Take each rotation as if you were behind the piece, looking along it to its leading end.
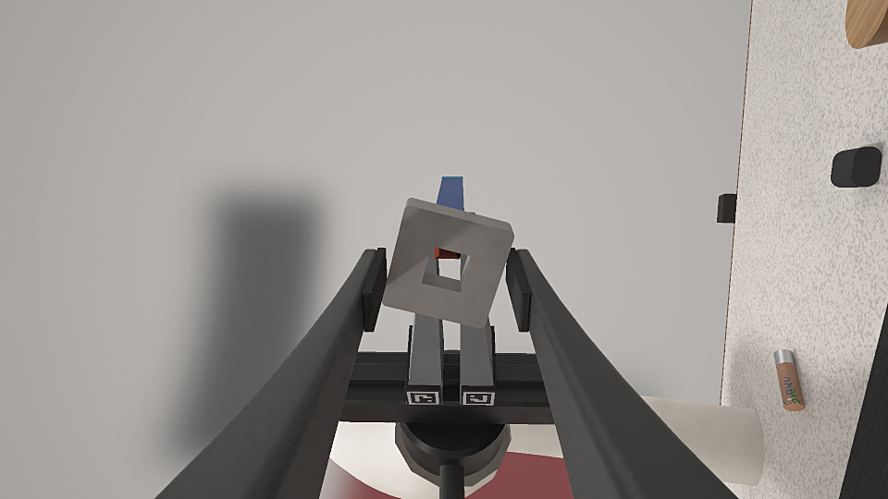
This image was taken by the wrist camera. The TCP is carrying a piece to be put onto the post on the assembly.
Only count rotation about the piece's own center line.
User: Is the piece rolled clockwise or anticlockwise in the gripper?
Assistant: Clockwise
